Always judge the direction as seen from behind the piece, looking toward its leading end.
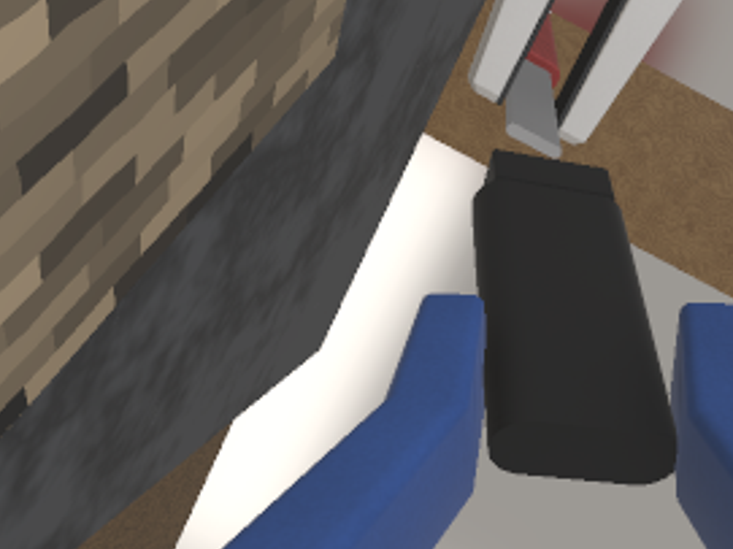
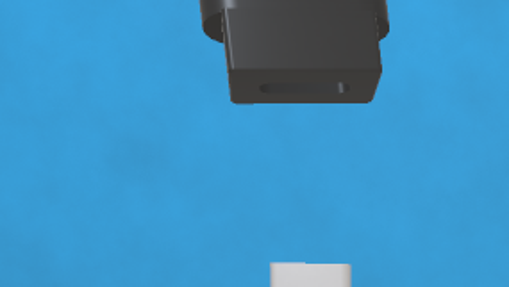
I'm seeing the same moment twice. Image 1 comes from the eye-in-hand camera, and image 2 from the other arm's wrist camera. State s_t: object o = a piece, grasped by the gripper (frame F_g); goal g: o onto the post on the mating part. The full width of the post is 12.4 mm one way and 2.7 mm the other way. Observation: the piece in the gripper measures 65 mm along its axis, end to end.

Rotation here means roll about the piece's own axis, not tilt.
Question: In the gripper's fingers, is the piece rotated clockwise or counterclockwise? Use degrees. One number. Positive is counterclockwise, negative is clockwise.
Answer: -14
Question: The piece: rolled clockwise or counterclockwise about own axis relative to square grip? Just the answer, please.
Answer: Clockwise
